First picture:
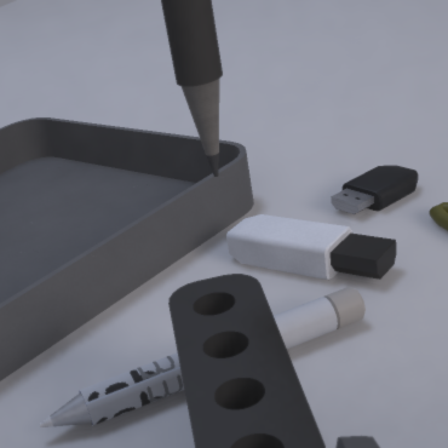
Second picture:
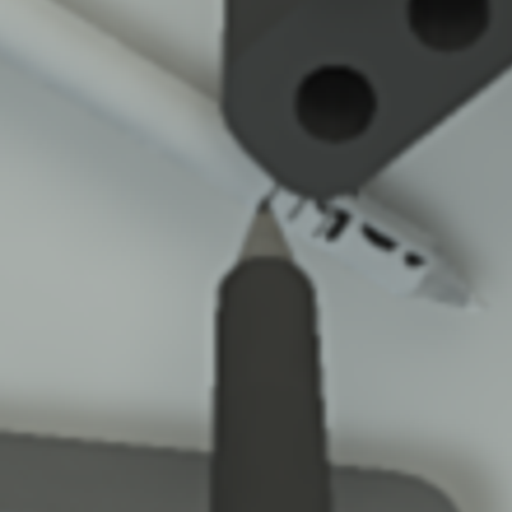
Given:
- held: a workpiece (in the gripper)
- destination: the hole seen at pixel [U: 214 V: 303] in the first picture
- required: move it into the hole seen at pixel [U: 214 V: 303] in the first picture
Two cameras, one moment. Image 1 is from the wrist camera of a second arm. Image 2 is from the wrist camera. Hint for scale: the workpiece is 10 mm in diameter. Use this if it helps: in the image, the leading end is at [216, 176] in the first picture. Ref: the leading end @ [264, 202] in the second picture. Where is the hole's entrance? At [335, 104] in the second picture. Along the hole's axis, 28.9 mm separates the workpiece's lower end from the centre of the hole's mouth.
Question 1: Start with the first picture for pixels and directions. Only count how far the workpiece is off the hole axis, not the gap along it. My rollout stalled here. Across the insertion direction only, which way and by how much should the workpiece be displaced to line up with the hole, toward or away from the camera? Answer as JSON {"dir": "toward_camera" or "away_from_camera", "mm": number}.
{"dir": "toward_camera", "mm": 7.0}
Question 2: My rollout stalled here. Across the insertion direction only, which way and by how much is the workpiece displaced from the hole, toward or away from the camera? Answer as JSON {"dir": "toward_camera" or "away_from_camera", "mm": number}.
{"dir": "away_from_camera", "mm": 7.0}
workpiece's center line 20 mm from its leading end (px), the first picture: [201, 88]
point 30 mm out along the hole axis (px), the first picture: [191, 188]
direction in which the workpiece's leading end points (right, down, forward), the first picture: [0.19, 0.81, 0.55]
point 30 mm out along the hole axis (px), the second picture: [347, 210]
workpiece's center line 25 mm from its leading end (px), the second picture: [266, 315]
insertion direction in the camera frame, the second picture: [-0.10, -0.60, 0.80]
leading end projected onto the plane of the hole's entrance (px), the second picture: [262, 100]
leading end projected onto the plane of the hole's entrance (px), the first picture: [235, 284]
